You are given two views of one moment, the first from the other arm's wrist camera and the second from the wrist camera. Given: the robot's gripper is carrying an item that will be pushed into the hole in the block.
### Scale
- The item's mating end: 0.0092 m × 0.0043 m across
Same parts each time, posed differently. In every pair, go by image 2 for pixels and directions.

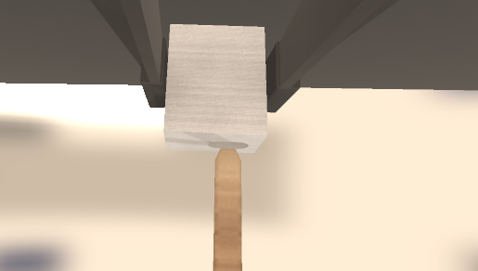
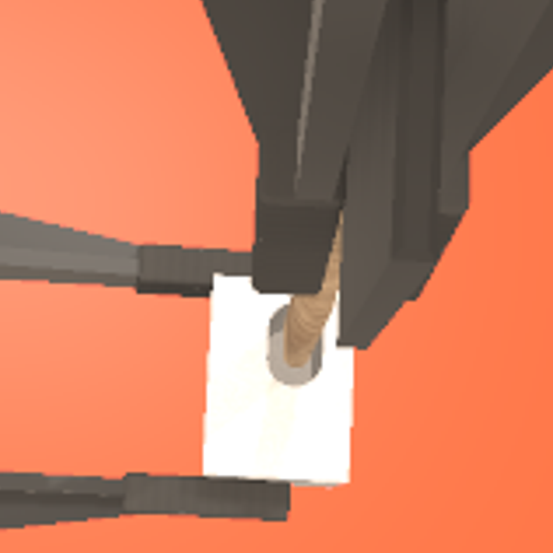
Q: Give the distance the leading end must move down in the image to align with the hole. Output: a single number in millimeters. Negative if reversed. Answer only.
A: 0
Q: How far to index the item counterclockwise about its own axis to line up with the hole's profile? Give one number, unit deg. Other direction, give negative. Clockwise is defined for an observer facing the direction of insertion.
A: 0
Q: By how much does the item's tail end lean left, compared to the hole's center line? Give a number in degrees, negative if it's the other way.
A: 0
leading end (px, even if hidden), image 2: [295, 343]

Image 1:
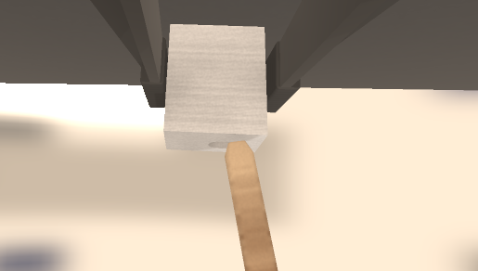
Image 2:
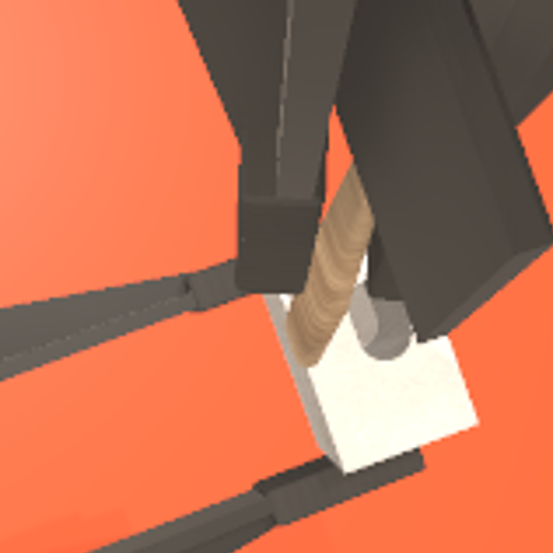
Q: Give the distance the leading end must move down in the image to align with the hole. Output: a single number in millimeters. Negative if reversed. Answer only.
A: -4
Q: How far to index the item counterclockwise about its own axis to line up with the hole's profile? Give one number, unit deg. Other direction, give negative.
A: +2
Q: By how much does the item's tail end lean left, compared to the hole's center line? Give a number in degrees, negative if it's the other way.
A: +3
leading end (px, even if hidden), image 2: [301, 343]

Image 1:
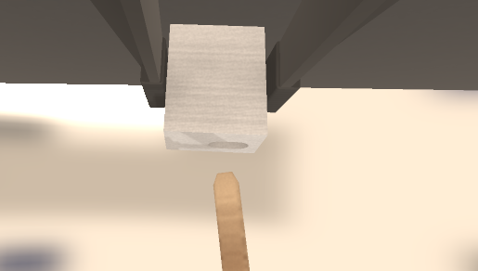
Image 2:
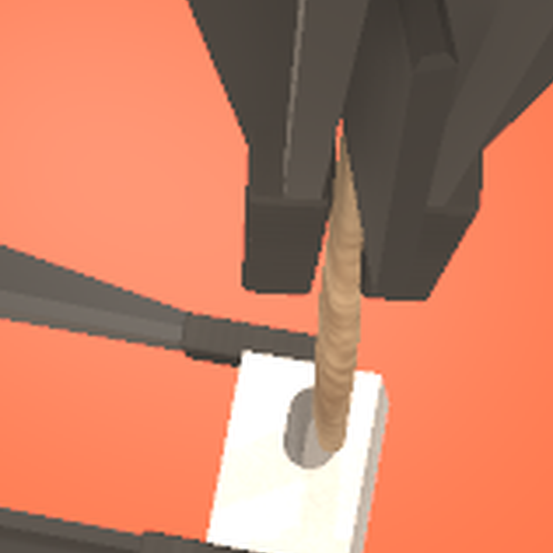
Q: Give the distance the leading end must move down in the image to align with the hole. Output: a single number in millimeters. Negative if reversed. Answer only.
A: -1
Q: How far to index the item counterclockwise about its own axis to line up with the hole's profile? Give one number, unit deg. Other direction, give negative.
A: -20
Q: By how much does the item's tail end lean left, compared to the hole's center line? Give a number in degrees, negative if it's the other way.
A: -6
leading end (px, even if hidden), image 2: [328, 430]
